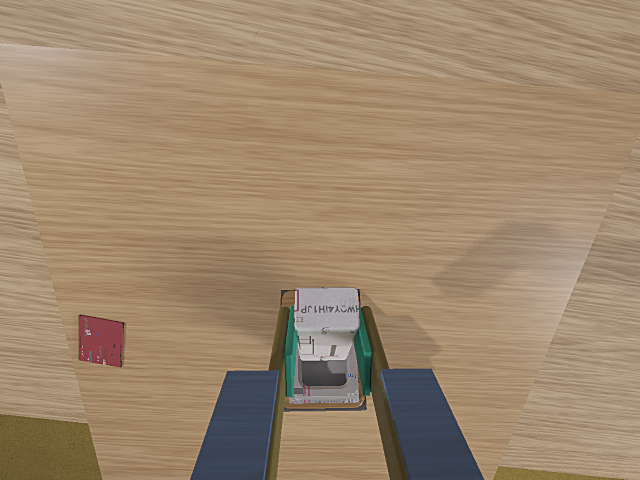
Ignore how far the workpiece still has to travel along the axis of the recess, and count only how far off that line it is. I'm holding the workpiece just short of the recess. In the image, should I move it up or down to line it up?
down

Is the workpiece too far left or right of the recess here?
left
